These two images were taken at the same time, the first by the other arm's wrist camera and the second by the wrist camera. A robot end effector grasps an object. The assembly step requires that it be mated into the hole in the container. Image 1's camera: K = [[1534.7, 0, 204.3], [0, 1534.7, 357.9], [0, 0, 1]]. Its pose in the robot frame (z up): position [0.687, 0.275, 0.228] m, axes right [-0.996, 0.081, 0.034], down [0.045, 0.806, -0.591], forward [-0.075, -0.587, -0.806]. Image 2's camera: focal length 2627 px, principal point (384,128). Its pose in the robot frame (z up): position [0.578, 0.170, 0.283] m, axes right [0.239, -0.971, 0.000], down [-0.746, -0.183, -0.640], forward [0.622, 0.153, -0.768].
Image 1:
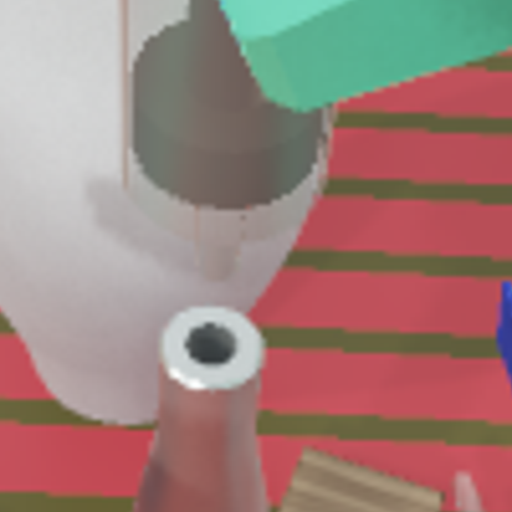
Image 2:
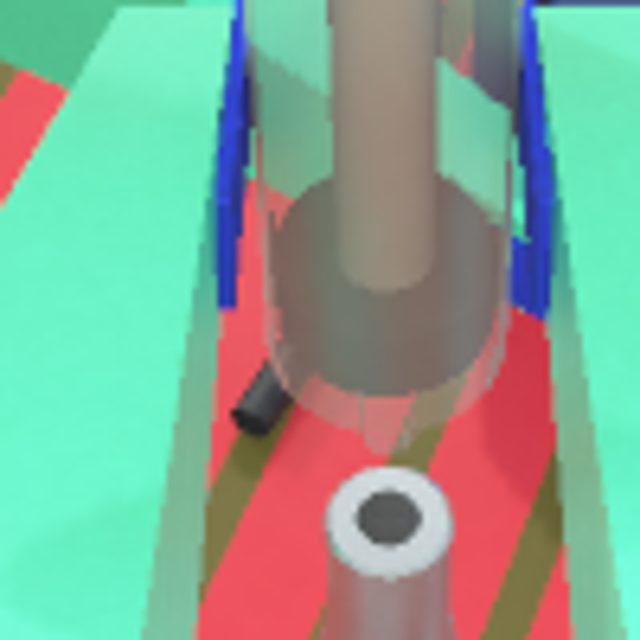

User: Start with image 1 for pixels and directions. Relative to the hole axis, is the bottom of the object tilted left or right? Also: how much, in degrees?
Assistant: 0 degrees
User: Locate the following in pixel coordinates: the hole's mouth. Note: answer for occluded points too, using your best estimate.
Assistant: (211,344)
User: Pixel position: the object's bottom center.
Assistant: (216,265)
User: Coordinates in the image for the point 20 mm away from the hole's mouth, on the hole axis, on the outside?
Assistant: (221,192)
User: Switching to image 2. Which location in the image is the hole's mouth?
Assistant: (388,518)
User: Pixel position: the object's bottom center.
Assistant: (387,434)
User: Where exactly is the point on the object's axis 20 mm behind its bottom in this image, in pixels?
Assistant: (385,261)
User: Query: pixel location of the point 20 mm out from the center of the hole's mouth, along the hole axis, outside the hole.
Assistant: (389,360)
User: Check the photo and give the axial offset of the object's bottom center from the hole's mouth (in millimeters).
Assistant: 11.1
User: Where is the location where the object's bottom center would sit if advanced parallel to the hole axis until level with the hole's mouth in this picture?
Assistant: (387,518)
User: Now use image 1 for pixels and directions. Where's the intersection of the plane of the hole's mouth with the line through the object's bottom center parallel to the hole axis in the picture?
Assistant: (211,345)
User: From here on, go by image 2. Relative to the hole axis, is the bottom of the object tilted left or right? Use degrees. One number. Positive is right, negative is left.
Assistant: 0
